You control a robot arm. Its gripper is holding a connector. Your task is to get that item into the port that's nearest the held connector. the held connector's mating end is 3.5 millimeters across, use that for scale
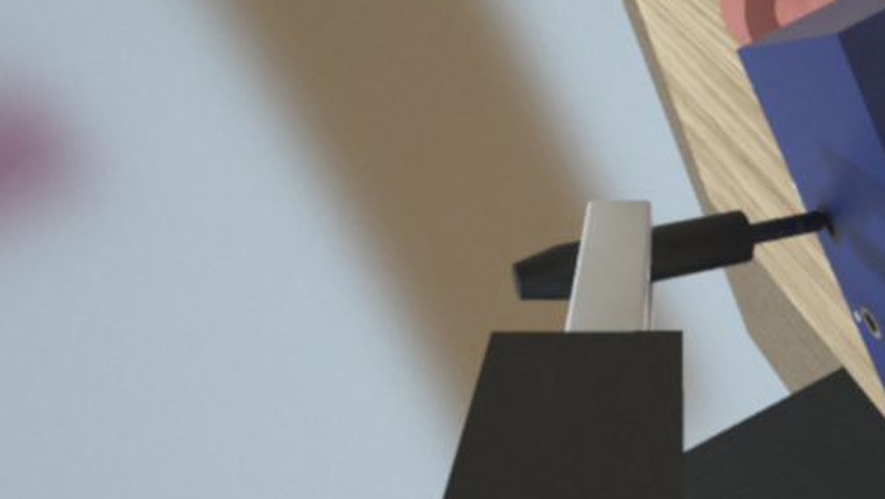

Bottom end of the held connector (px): [821, 220]
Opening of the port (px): [828, 224]
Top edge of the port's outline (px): [822, 213]
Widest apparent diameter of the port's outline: 26 px
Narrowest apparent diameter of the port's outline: 7 px
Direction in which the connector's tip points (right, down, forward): [0.94, -0.20, 0.28]
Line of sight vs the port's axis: 75°
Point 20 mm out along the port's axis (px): [720, 280]
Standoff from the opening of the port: 0.001 m
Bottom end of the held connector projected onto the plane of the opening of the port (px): [824, 218]
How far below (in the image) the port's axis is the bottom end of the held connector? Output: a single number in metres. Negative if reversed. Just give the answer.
-0.001
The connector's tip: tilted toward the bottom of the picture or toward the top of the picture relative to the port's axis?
Down
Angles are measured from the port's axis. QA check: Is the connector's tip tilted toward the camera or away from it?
The tip is tilted 13° away from the camera.
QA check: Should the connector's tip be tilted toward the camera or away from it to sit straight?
The tip should be tilted 13° toward the camera.
